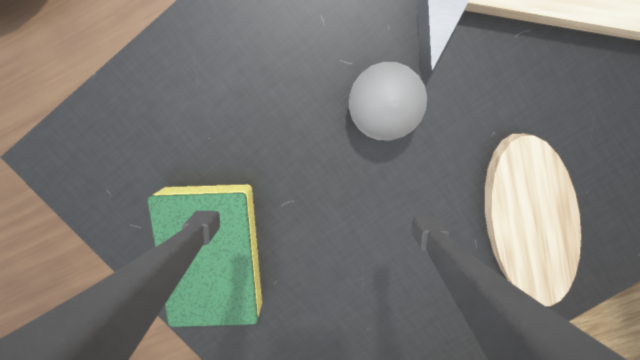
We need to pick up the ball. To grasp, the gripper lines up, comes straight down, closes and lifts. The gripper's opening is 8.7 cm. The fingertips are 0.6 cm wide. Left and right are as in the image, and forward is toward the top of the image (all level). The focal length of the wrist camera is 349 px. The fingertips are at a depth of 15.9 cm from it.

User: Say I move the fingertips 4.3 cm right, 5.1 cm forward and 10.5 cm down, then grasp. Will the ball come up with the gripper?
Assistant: Yes.

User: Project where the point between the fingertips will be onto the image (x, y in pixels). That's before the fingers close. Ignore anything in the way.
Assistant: [378, 99]

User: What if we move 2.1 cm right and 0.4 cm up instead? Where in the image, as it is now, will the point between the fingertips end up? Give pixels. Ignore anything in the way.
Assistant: [363, 226]

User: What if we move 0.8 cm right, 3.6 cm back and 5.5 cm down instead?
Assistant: [330, 243]
